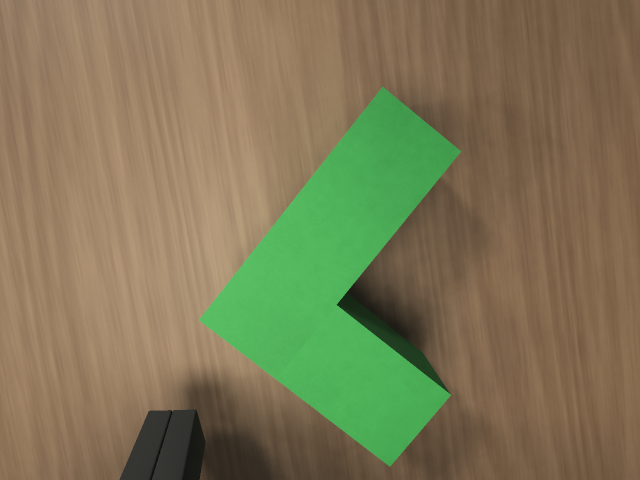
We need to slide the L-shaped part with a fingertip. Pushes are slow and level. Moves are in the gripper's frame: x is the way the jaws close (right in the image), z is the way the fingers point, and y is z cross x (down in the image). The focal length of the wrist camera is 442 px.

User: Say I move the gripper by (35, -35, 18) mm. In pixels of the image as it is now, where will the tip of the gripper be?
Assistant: (291, 291)

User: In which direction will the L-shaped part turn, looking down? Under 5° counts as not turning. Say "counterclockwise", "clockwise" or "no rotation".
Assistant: clockwise

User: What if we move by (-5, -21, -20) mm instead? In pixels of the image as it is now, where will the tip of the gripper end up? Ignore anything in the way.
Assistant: (114, 448)

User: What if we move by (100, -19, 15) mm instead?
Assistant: (510, 336)
